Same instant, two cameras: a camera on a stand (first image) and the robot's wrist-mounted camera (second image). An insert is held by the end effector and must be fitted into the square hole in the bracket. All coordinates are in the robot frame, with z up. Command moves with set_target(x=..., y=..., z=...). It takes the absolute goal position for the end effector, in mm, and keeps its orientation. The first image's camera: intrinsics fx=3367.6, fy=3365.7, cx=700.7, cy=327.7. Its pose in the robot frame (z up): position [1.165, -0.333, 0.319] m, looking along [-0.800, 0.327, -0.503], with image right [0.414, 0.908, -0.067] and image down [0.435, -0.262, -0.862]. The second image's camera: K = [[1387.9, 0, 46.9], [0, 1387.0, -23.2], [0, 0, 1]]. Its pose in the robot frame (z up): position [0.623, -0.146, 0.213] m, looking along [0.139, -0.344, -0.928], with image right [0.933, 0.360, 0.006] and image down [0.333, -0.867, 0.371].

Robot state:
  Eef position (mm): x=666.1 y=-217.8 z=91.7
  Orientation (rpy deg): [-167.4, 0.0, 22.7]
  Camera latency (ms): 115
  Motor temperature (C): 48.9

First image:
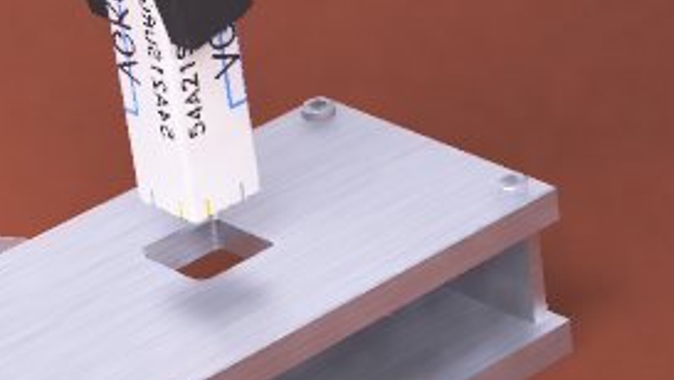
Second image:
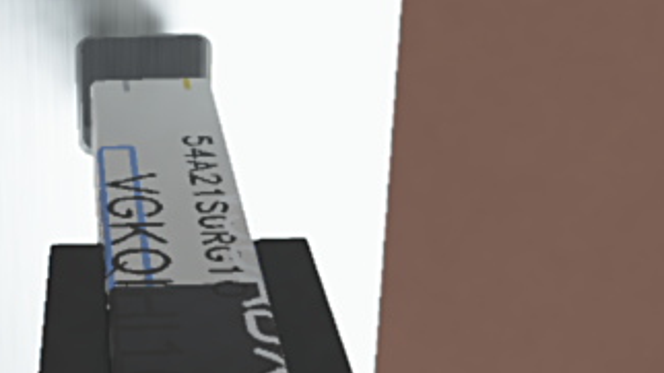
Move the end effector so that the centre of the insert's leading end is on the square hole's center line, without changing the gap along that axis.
set_target(x=665.9, y=-217.8, z=91.7)

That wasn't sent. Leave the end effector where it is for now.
set_target(x=666.1, y=-217.8, z=91.7)
